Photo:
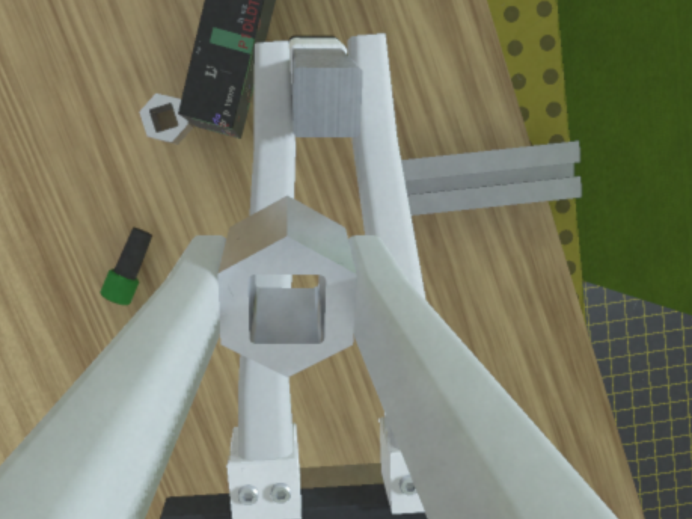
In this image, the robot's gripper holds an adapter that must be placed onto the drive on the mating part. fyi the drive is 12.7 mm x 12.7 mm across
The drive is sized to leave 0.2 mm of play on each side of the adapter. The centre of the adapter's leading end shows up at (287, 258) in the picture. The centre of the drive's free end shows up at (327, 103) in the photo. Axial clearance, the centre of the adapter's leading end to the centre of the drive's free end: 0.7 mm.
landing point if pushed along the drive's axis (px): (287, 257)
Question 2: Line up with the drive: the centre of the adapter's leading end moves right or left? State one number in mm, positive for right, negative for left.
7.6
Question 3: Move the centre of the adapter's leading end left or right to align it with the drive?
right
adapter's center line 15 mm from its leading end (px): (287, 288)
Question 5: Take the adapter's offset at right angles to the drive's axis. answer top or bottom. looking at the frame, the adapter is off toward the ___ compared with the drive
bottom
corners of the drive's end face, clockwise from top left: (293, 67), (363, 67), (359, 137), (293, 137)
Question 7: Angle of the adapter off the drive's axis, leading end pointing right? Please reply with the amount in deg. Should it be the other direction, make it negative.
0
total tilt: 0°
